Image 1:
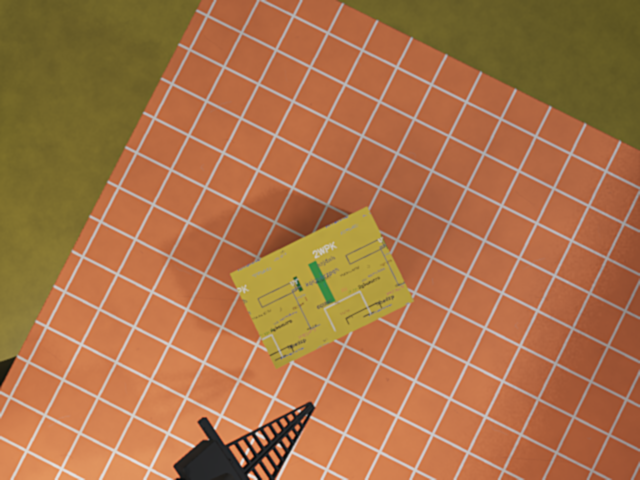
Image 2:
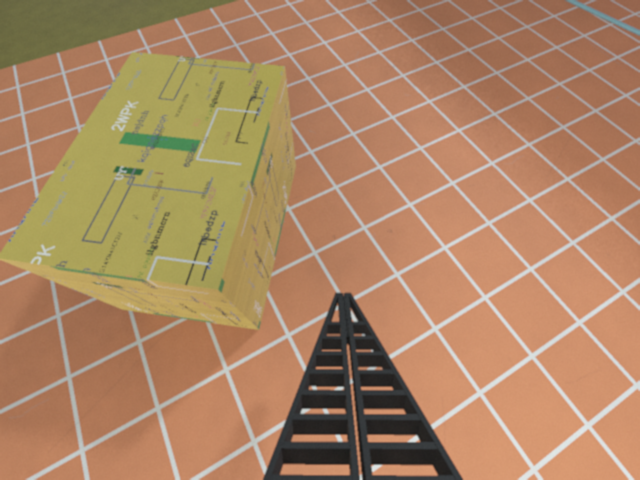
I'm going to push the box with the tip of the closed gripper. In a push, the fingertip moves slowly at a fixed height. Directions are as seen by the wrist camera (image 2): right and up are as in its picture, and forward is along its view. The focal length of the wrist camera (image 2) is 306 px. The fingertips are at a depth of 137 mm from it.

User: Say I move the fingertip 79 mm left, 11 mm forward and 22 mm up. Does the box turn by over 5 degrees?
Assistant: Yes

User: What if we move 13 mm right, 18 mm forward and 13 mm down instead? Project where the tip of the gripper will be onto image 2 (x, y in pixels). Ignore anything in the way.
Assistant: (365, 315)

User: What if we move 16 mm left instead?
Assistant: (307, 296)
